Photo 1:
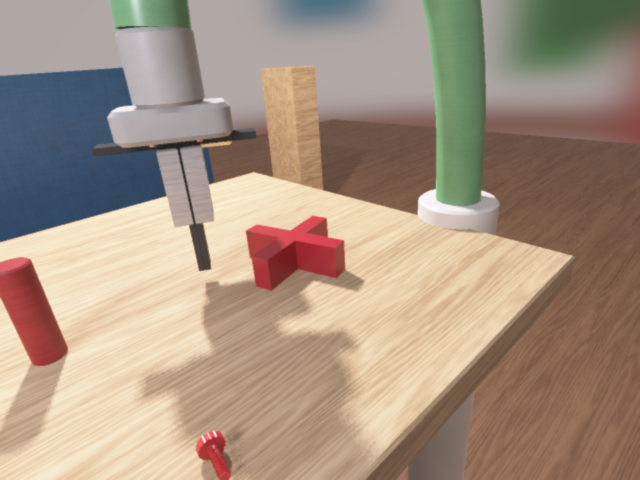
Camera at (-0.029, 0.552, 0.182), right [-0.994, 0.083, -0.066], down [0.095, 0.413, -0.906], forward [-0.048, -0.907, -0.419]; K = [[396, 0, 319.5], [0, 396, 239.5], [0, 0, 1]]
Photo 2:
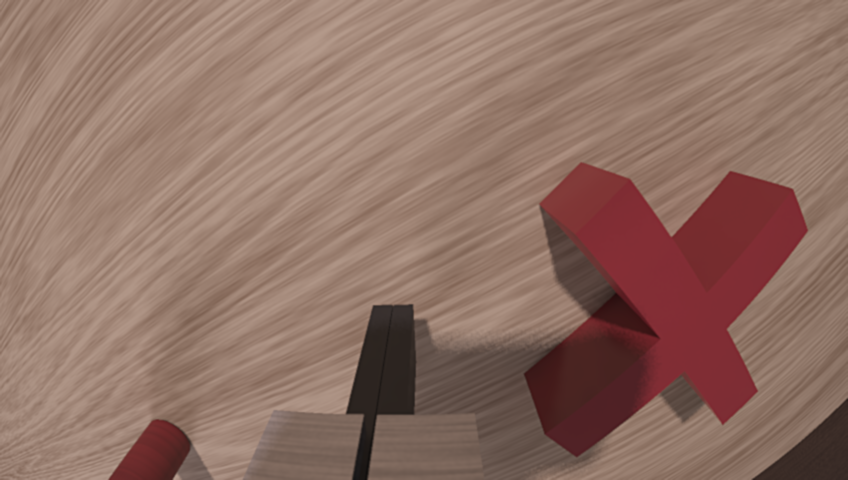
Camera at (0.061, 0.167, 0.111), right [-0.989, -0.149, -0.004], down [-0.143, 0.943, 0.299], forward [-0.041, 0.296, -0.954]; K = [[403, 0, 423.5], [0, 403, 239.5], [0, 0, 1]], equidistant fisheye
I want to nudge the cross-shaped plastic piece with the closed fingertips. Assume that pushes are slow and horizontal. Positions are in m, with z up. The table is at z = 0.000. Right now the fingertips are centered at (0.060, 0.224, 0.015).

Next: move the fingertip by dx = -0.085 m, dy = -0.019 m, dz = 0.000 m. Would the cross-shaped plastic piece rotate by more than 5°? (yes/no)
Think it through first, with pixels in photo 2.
The push goes from (395, 333) to (679, 305).
In photo 2, it goes mostly right.
The center of mass is at (669, 310).
The push's line passes through the center of mass.
Pushing right, through the center of mass, slides it with almost no turn.
Answer: no
